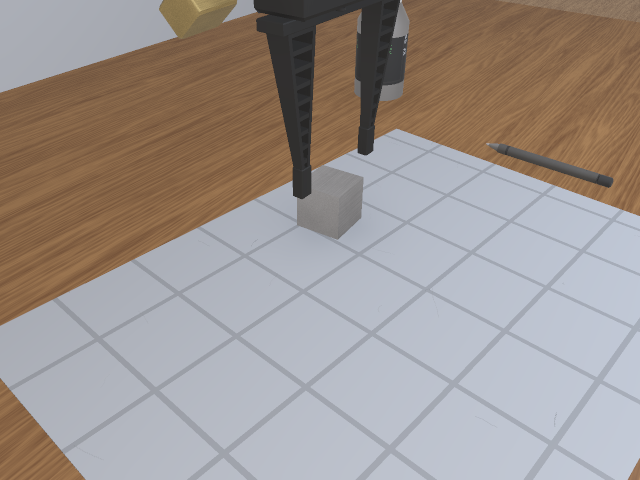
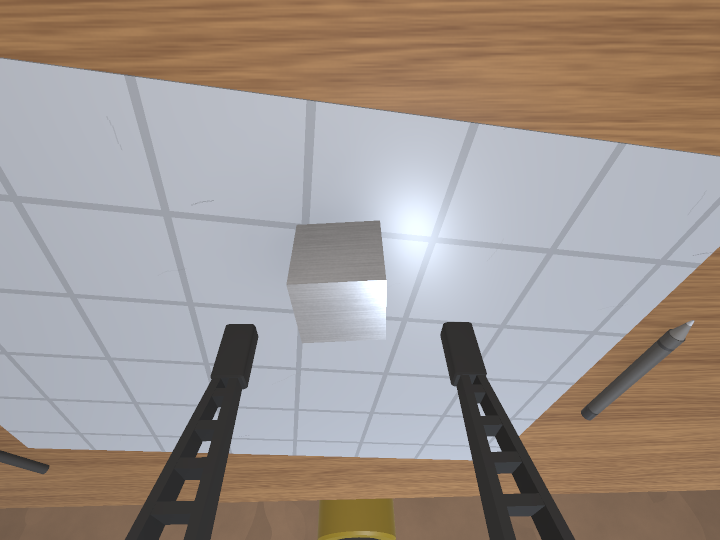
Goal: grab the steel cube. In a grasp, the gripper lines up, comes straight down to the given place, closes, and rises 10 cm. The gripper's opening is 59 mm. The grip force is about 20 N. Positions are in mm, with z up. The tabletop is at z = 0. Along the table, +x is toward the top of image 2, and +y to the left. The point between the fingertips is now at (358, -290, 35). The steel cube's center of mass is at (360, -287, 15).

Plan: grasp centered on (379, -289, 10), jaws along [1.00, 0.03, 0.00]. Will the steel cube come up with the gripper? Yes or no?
No
